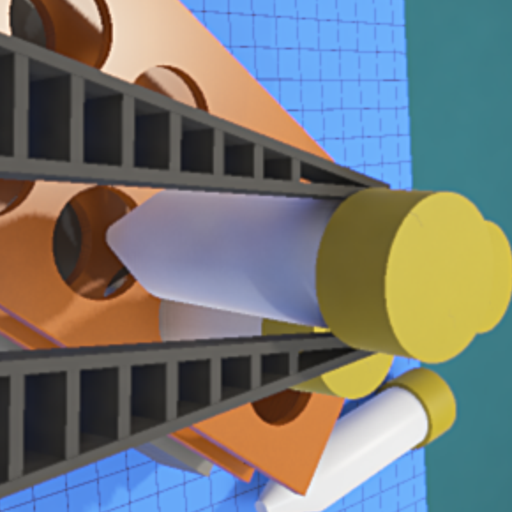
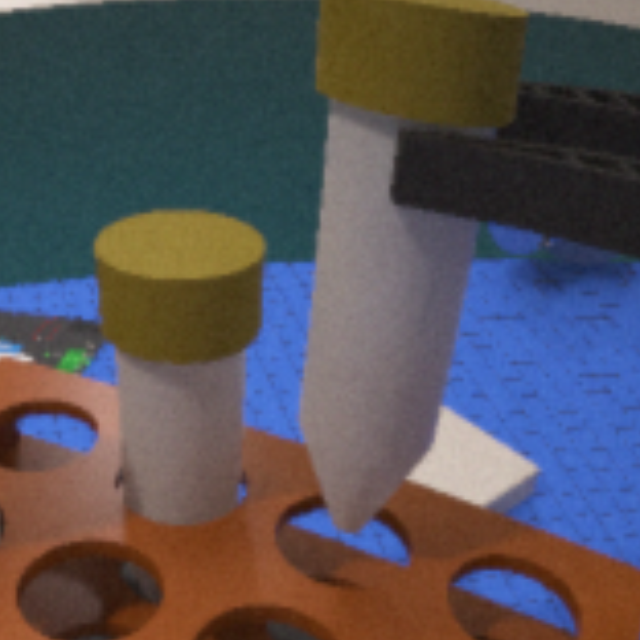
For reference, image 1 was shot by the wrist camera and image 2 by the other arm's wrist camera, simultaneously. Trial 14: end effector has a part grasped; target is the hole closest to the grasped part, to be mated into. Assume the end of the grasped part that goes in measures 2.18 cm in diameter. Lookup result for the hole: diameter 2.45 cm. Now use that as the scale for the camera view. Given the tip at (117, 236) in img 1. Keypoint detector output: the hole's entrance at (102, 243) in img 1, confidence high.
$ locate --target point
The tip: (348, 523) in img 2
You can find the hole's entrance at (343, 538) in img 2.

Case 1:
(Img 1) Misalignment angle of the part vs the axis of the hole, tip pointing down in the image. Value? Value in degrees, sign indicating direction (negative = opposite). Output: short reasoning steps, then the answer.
Tip at (117, 236)
50 mm back along its center line: (280, 257)
If it were straight, that would be at (289, 243)
The difference has a component of 13.9 px down in the image
At about 5.66 px/mm, that's 13.9 / 5.66 = 2.5 mm
Its rear end leans asin(2.5 / 50) = 3° that way, so its tip points up in the image
Answer: -3
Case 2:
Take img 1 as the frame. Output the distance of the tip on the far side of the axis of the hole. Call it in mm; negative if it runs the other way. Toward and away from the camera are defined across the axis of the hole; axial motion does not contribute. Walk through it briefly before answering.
Img 1: tip at (117, 236), hole at (102, 243)
Img 2: tip at (348, 523), hole at (343, 538)
Let g be the gap along the axis, d the offset away from img 1's camera, and s the offset downward in img 1
s ≈ -1.6 mm
In img 1 it looks 2.9 mm out along the axis: 0.58 g + 0.81 d = 2.9
In img 2 it looks 2.7 mm out along the axis: 0.75 g - 0.17 d + 0.64 s = 2.7
Solving: g = 5.0 mm, d = 0.0 mm
Answer: 0.0
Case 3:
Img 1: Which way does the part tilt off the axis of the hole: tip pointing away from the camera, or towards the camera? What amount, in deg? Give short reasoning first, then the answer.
If it were straight, the part would be seen about 36° from end-on
It's seen about 34° from end-on
Its rear end leans 36 - 34 = 2° towards the camera, so its tip points away from the camera
Answer: away, 2°
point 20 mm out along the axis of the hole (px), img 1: (163, 246)
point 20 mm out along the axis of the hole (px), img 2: (358, 446)
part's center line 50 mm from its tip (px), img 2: (395, 247)
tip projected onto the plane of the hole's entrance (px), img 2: (344, 544)
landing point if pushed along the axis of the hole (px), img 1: (103, 235)
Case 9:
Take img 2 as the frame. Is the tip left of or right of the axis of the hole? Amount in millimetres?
right, 0.3 mm
